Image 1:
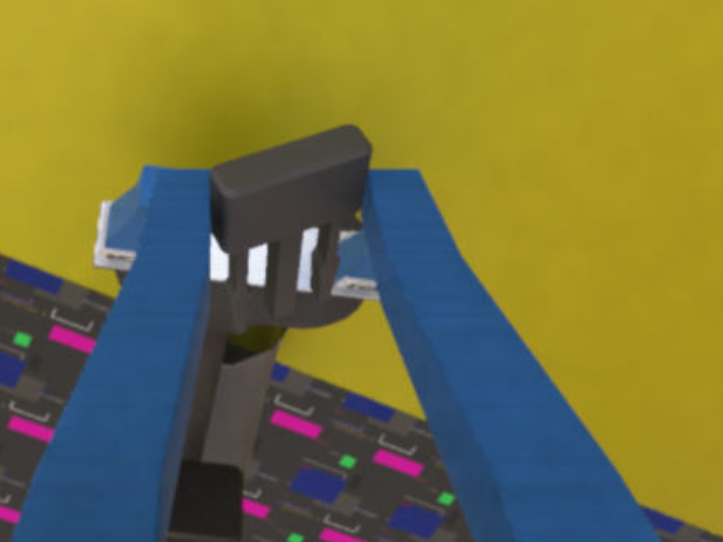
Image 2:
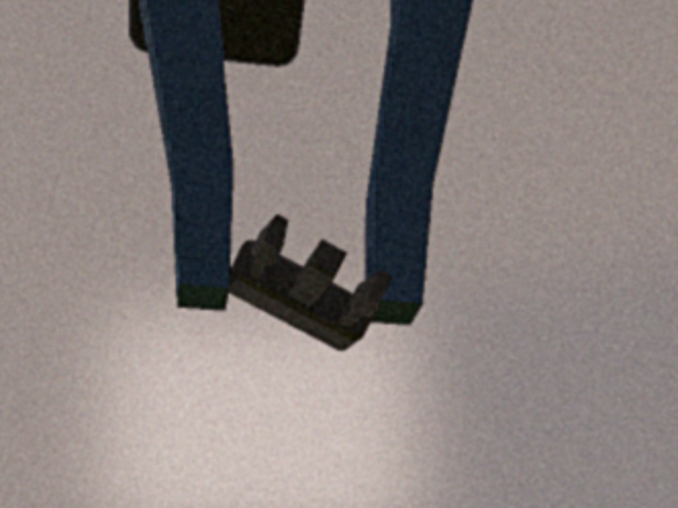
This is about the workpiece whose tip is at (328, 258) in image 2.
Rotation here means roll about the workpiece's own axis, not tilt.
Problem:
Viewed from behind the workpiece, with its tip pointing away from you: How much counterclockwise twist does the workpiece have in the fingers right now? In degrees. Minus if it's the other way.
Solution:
23
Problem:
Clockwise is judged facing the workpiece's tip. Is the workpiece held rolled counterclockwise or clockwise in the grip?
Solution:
clockwise
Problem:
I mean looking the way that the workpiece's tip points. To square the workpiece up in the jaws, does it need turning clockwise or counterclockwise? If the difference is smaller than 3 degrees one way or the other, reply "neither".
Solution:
clockwise
